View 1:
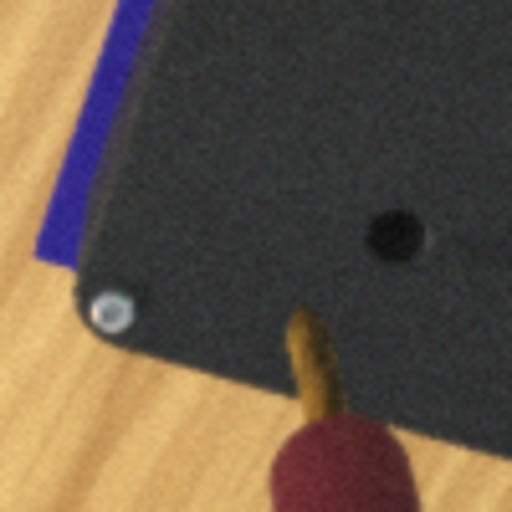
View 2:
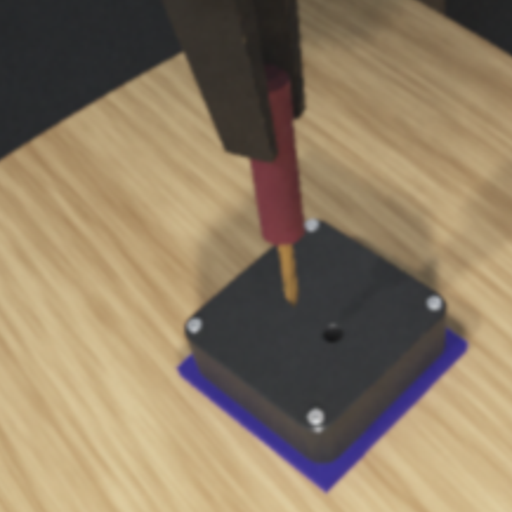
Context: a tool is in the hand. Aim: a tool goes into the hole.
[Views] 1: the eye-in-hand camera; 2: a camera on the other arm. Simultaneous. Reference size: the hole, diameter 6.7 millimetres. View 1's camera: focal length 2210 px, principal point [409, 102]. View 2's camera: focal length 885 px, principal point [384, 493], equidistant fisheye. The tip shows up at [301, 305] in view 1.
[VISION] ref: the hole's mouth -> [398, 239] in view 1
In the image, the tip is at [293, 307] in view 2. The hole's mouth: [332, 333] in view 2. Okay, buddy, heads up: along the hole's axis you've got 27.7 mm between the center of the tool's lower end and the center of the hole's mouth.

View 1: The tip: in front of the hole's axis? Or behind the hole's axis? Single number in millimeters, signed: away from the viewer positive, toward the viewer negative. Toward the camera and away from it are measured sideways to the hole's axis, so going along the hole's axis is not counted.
-7.0

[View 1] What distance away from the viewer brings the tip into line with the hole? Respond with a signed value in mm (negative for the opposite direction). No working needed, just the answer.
7.0
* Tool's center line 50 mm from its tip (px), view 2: [277, 189]
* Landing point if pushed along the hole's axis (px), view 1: [296, 194]

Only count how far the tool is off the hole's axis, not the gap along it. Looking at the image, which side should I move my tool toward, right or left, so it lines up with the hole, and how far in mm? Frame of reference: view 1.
Right, 11.2 mm

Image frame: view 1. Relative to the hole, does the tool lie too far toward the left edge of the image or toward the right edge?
It lies too far toward the left edge.

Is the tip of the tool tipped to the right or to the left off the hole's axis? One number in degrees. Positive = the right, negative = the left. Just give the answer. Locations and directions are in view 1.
-5
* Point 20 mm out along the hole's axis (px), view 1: [409, 319]
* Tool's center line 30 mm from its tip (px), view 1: [334, 454]
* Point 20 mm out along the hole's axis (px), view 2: [327, 298]
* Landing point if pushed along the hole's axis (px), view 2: [303, 355]
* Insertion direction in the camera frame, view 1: [-0.07, -0.38, 0.92]

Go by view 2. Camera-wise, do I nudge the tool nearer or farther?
farther

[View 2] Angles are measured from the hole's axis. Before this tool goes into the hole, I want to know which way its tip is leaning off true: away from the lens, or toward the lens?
Toward the lens
